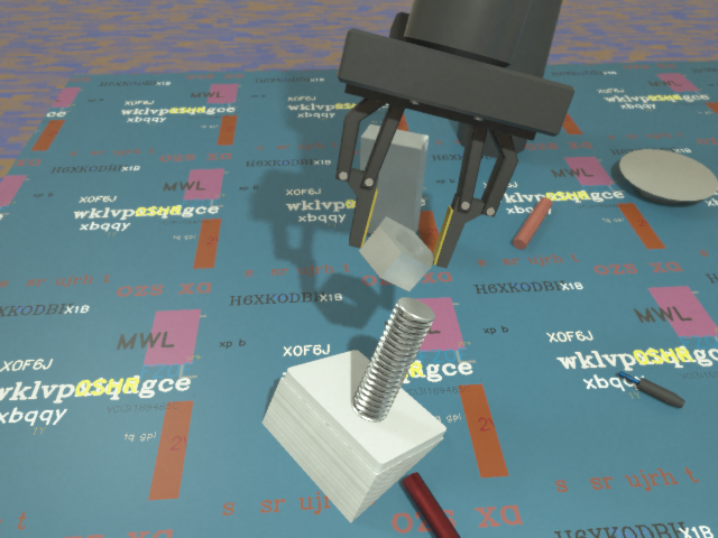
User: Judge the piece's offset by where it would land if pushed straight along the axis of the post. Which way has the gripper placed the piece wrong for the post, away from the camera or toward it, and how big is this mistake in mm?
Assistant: Away from the camera, 23 mm.
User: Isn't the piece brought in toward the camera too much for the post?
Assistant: No
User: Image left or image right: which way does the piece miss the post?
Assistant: Image left
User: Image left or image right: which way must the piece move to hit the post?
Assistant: Image right
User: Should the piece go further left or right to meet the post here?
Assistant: right
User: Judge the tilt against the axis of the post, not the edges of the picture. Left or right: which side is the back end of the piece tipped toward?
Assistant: Right
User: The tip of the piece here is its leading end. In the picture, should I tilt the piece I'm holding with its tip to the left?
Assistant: No
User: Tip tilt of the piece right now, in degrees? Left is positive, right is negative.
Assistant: +16°
